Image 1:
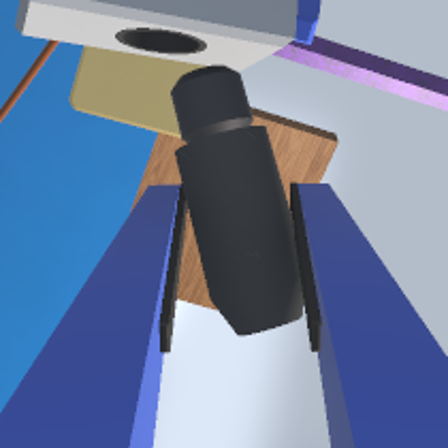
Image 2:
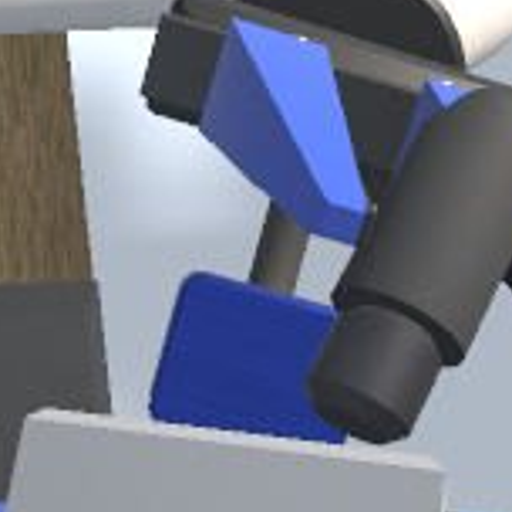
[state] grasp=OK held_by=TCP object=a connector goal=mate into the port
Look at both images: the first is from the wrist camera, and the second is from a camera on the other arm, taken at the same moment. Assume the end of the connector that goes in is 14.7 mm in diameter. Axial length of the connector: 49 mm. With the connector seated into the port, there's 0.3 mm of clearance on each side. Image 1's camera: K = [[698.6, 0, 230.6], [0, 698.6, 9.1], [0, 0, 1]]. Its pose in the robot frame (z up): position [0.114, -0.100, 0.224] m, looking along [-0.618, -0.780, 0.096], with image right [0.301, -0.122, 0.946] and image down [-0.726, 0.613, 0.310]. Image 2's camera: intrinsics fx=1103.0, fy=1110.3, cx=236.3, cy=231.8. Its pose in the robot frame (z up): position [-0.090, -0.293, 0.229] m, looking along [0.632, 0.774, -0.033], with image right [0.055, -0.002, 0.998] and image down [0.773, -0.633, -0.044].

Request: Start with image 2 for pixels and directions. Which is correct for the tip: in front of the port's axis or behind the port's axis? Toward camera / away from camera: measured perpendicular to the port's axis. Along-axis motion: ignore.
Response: in front

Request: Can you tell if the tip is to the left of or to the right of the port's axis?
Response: right

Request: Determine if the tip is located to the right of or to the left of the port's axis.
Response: right

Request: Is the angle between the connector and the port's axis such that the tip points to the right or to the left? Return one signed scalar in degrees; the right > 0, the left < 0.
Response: -20

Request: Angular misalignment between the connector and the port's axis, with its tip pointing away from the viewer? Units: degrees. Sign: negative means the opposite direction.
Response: -6
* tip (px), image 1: (203, 74)
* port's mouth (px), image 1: (161, 41)
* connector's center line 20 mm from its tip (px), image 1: (228, 170)
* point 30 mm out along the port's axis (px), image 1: (141, 200)
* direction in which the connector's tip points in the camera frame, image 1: [-0.26, -0.91, 0.33]
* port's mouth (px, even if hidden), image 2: (266, 450)
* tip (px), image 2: (347, 423)
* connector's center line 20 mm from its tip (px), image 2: (415, 288)
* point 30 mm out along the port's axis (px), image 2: (297, 229)
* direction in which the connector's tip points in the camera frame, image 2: [-0.47, 0.81, -0.35]
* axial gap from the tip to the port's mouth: 3.9 mm
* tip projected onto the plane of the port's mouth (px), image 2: (344, 455)
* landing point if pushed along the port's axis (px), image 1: (205, 55)
